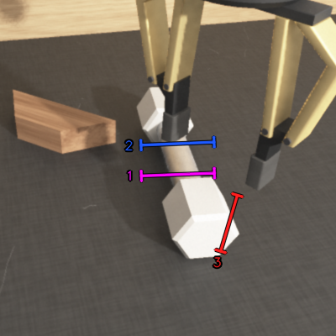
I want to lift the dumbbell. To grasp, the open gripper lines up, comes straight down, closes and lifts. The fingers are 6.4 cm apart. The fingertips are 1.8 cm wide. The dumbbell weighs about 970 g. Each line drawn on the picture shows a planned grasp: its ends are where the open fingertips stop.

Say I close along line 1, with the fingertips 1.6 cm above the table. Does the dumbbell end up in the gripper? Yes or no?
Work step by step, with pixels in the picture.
Open fingertips: (141, 175) and (214, 173)
Way in: clear.
The fingers overlap it by 1.8 cm from their tips.
Width at the pads: 2.3 cm
Once gripped, the pads press on it head-on.
Weight: about 970 g
Center of mass: (179, 159), 1.3 cm horizontally from the middle of where it's gripped
The pads can hold that.
Answer: Yes
